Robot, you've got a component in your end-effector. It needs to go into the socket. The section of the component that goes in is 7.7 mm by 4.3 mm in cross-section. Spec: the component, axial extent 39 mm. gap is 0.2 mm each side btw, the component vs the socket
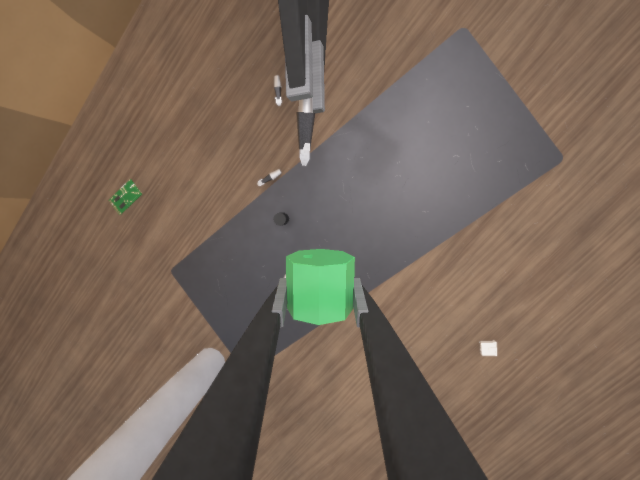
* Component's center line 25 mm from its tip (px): (305, 109)
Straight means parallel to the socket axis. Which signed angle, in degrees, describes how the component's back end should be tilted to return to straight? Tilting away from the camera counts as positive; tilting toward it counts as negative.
+13°
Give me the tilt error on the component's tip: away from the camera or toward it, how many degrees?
Away from the camera, 13°
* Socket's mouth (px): (307, 256)
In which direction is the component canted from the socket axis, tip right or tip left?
Left
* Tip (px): (303, 165)
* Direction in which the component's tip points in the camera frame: [-0.06, 0.91, 0.41]
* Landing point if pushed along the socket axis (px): (304, 258)
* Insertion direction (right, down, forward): [-0.01, 0.98, 0.19]
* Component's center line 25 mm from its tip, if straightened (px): (303, 111)
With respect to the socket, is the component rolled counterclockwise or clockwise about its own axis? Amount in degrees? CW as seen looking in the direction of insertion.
Hard to tell from this view: somewhere between 10 degrees clockwise and 20 degrees counterclockwise. I'd look again from closer, or from another side.
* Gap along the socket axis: 4.79 cm
